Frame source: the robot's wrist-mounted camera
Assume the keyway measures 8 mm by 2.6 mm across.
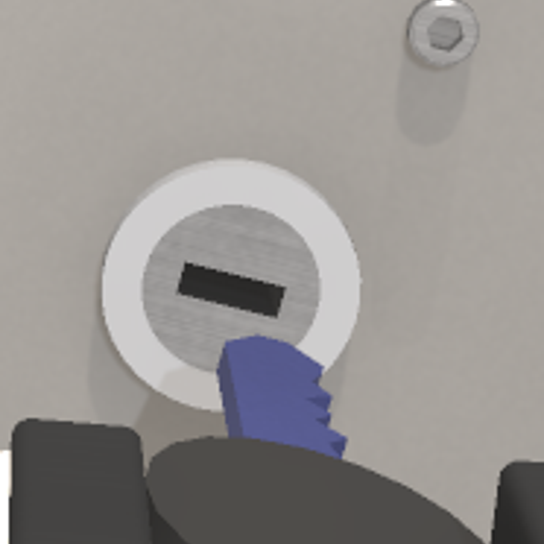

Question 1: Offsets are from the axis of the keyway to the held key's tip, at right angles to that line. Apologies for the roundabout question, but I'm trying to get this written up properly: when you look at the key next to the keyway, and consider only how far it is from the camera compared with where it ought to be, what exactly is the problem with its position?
It's too far from the camera

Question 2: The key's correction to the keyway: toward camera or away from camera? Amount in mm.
Toward camera, 1.5 mm.

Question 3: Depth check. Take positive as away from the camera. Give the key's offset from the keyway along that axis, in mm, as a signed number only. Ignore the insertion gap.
+1.5

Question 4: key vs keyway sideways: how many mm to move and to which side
1.6 mm, left

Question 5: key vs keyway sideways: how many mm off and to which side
1.6 mm, right

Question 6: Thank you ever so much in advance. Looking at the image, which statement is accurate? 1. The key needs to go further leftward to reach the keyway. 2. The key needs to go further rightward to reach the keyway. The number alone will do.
1
